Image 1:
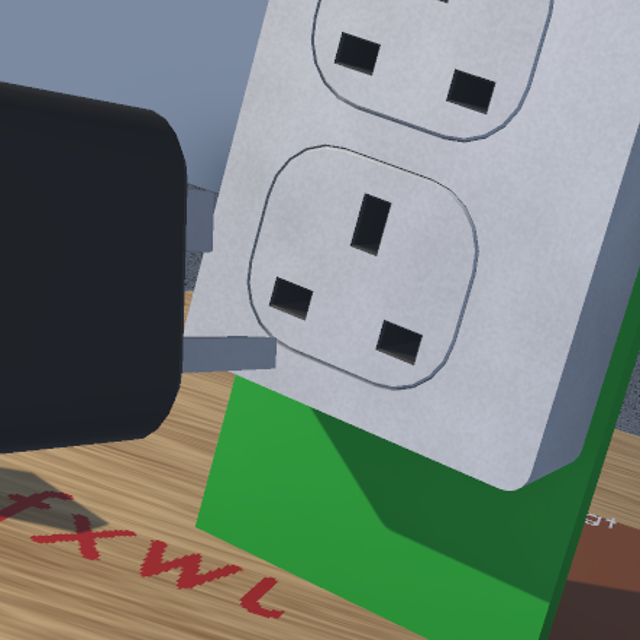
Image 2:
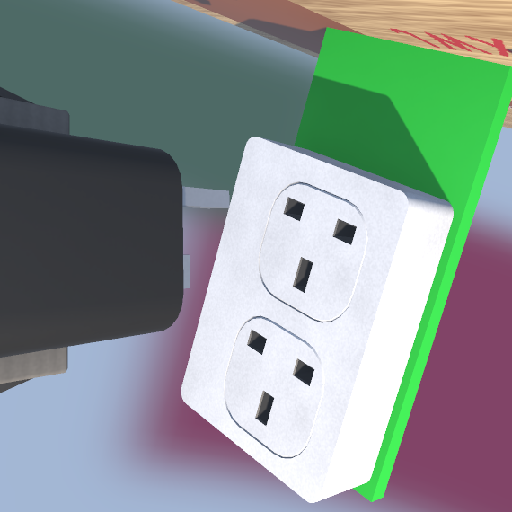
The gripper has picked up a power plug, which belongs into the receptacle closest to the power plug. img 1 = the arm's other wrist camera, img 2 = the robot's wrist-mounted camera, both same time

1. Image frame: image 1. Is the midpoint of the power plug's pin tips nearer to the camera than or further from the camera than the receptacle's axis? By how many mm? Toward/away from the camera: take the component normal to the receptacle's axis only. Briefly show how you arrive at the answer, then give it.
Image 1: leading end at (204,278), receptacle at (358,267)
Image 2: leading end at (185,240), receptacle at (309,250)
Let g be the gap along the axis, d the offset away from image 1's camera, and s the offset downward in image 1
s ≈ 0.5 mm
In image 1 it looks 20.0 mm out along the axis: 0.55 g + 0.84 d = 20.0
In image 2 it looks 29.3 mm out along the axis: 0.72 g - 0.69 d + 0.07 s = 29.3
Solving: g = 39.0 mm, d = -1.7 mm
Answer: nearer, 1.7 mm
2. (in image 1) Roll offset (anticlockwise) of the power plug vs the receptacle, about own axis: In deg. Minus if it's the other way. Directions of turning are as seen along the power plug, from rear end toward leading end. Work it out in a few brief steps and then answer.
Across its leading end, its midline runs from (201,364) to (206,193)
Matched to the receptacle, that would run from (182,358) to (225,197)
So it's rolled about 19° anticlockwise
Answer: 19
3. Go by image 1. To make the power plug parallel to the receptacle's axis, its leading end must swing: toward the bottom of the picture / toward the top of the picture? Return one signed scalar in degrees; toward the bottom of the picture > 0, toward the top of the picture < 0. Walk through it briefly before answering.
Leading end at (204,278)
20 mm back along its center line: (63,273)
If it were straight, that would be at (84,285)
The difference has a component of 13.1 px toward the top of the picture
At about 8.48 px/mm, that's 13.1 / 8.48 = 1.5 mm
Its rear end leans asin(1.5 / 20) = 4° that way, so its leading end points toward the bottom of the picture
Answer: -4
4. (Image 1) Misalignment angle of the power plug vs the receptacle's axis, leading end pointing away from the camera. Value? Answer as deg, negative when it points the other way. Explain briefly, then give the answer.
If it were straight, the power plug would be seen about 40° from end-on
It's seen about 50° from end-on
Its rear end leans 50 - 40 = 10° further from the camera, so its leading end points nearer to the camera
Answer: -10
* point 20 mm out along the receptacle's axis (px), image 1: (283,270)
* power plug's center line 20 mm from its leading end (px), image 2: (111,240)
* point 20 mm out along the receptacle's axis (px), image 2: (253,246)
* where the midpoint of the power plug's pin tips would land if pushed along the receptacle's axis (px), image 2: (305,249)
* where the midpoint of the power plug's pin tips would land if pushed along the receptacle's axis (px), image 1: (367,269)
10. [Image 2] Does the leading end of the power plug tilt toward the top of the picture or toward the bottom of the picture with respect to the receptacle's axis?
up
